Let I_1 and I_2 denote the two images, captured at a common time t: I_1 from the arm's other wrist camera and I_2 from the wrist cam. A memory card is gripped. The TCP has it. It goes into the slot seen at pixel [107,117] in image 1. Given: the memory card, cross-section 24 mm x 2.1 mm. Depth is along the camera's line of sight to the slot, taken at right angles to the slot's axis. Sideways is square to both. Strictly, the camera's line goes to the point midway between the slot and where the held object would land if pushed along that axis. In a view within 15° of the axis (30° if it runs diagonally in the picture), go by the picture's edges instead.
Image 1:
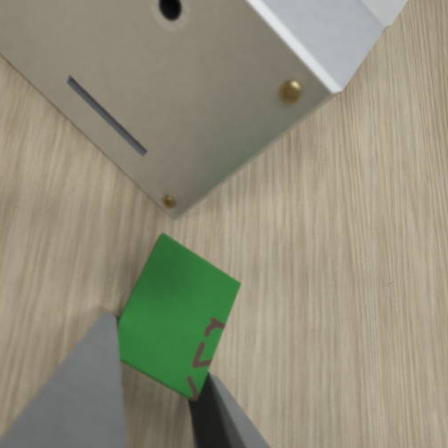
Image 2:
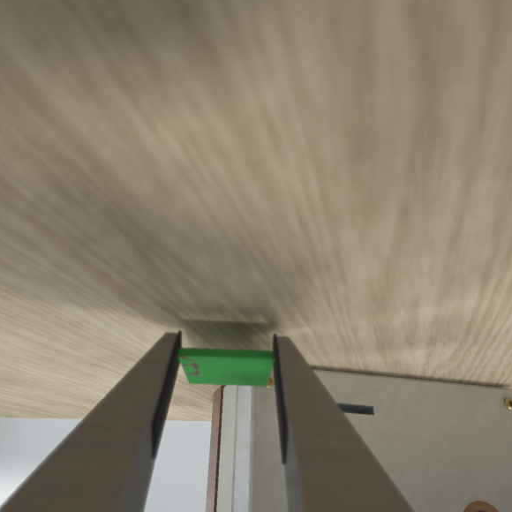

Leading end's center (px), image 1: [201, 259]
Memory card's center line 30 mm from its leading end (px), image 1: [153, 368]
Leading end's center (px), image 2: [228, 381]

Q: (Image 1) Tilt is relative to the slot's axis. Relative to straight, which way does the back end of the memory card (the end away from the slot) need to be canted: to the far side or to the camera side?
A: Camera side
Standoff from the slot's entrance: 9 mm
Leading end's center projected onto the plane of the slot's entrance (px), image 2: [223, 386]
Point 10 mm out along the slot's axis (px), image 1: [81, 140]

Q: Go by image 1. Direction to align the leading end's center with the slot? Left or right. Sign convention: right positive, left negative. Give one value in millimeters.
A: -39

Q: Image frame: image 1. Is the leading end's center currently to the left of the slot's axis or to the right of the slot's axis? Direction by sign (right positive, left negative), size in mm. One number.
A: 39
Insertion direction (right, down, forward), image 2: [-0.19, 0.54, 0.82]
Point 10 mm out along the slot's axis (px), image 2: [351, 403]

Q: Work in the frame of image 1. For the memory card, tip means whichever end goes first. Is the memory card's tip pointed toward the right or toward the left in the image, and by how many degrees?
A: Toward the left, 11°

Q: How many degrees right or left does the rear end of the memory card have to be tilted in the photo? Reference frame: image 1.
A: 11° left.
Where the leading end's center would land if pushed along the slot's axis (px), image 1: [217, 236]

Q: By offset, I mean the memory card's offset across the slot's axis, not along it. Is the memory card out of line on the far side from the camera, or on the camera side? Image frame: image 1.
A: On the far side from the camera, 5 mm.

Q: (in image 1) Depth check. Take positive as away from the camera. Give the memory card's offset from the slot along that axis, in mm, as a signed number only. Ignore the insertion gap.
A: +5
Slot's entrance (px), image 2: [339, 407]

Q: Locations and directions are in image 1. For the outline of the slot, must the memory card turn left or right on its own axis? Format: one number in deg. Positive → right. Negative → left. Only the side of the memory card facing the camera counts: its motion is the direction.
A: 1

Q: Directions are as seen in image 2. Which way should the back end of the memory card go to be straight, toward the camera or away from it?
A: Away from the camera, by 10°.
